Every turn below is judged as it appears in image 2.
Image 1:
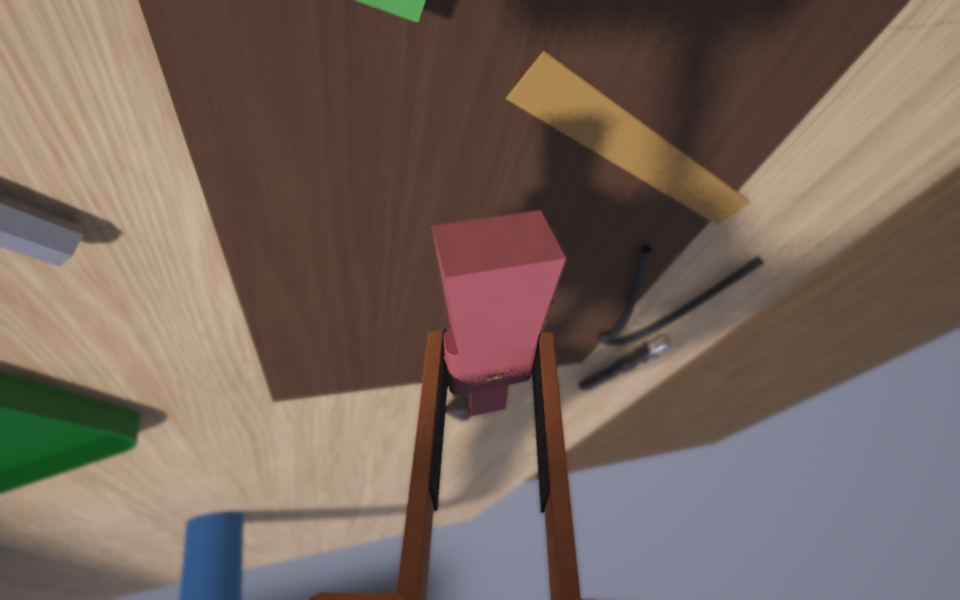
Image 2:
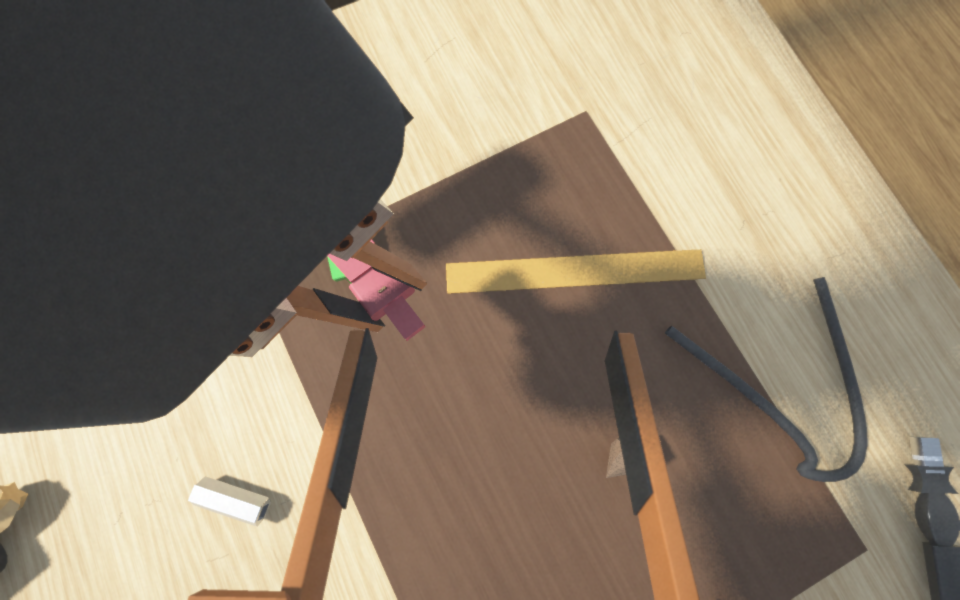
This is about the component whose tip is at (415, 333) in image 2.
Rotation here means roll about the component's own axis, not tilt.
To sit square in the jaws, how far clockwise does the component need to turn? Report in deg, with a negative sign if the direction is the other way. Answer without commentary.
-15
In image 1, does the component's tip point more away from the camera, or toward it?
Away
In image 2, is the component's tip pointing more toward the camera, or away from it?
Toward
